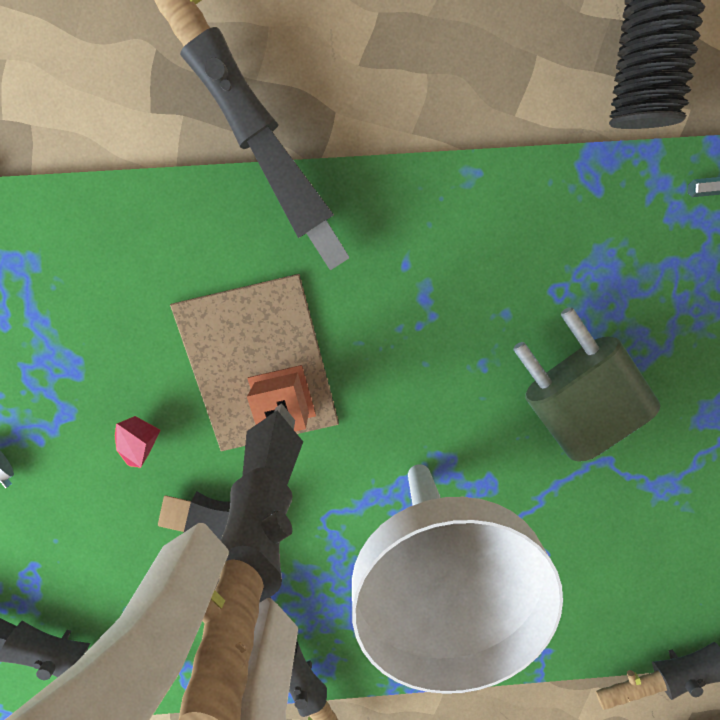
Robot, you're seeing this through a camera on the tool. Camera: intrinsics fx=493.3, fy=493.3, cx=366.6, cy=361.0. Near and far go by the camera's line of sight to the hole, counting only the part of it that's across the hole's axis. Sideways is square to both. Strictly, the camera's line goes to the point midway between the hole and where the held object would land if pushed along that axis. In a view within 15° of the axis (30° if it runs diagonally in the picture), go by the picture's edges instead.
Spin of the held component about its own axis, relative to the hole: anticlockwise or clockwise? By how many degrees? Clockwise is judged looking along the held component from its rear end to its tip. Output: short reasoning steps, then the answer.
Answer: Across its tip, its midline runs from (272, 409) to (286, 425)
Matched to the hole, that would run from (276, 407) to (282, 427)
So it's rolled about 22° anticlockwise
So: 22° anticlockwise
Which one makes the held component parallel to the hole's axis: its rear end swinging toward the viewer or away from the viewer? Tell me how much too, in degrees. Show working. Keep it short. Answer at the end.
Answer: If it were straight, the held component would be seen about 24° from end-on
It's seen about 25° from end-on
Its rear end leans 25 - 24 = 1° away from the viewer, so its tip points toward the viewer
So: 1° toward
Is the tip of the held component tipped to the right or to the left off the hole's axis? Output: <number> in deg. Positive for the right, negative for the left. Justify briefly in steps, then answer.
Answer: Tip at (279, 417)
50 mm back along its center line: (257, 511)
If it were straight, that would be at (250, 506)
The difference has a component of 8.6 px to the right
At about 4.57 px/mm, that's 8.6 / 4.57 = 1.9 mm
Its rear end leans asin(1.9 / 50) = 2° that way, so its tip points to the left
So: -2
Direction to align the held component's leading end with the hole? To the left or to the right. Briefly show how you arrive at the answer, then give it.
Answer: Tip at (279, 417), hole at (276, 413)
Gap along the axis ≈ 2.8 mm
Pushed straight in, it lands at (280, 414)
Its miss has a component of 4.2 px to the right
Scale that way ≈ 3.13 px/mm
Offset = 4.2 / 3.13 = 1.3 mm
So: left
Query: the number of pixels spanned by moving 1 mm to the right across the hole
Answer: 3.1
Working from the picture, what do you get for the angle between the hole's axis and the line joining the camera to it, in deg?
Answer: 24
